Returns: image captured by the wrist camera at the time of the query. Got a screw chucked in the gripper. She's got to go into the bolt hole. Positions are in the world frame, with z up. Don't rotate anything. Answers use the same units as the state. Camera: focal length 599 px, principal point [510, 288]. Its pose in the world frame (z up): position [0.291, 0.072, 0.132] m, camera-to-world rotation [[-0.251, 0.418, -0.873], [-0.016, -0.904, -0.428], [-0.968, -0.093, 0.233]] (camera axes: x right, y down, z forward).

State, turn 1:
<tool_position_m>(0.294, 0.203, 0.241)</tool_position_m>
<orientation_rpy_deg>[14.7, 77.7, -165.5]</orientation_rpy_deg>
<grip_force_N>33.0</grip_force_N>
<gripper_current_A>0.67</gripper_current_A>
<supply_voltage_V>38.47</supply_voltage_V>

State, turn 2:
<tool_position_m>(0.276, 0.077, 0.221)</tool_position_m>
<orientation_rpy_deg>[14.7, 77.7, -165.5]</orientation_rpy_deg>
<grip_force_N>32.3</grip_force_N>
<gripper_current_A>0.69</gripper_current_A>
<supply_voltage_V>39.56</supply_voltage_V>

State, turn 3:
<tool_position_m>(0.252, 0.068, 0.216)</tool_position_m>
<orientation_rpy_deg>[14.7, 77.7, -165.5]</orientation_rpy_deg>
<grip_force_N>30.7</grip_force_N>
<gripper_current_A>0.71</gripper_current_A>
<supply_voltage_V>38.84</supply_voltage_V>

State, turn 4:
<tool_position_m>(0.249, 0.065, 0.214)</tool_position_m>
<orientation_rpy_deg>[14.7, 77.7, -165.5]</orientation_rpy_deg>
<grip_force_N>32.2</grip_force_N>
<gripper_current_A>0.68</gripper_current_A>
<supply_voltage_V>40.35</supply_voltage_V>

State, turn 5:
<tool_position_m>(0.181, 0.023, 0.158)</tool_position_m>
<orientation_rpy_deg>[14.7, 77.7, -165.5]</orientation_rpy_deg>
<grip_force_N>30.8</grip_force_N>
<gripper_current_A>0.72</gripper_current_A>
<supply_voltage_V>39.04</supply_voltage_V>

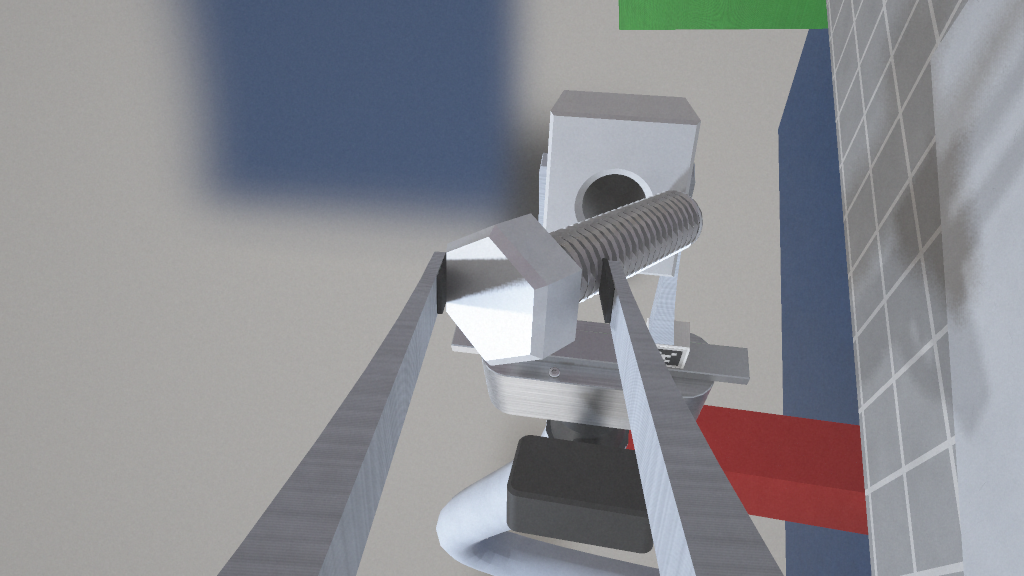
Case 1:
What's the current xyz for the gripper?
(0.181, 0.023, 0.158)
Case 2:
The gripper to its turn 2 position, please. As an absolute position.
(0.276, 0.077, 0.221)
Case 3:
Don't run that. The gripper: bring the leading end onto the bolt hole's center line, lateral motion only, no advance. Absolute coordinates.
(0.182, 0.024, 0.174)
